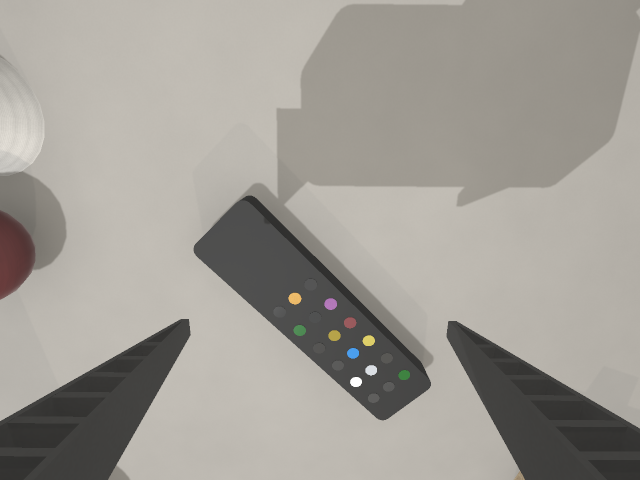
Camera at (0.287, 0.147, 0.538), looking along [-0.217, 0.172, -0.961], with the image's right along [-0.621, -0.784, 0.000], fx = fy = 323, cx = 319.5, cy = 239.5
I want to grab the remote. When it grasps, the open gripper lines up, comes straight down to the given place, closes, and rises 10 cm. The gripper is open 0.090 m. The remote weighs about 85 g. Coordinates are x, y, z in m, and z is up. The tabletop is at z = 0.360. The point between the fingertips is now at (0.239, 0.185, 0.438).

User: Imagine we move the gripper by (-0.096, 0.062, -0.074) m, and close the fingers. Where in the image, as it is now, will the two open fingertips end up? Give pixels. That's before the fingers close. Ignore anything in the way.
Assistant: (268, 418) and (402, 418)

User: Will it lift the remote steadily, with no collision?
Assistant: No

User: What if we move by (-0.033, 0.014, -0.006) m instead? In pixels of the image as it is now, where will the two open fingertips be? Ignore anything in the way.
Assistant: (229, 395) and (455, 396)

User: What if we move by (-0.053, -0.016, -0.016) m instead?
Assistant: (319, 372) and (532, 373)

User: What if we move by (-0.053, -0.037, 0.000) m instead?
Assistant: (366, 372) and (611, 374)

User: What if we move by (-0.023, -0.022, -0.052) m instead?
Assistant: (292, 280) and (470, 281)

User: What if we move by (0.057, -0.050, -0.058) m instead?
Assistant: (228, 111) and (425, 113)
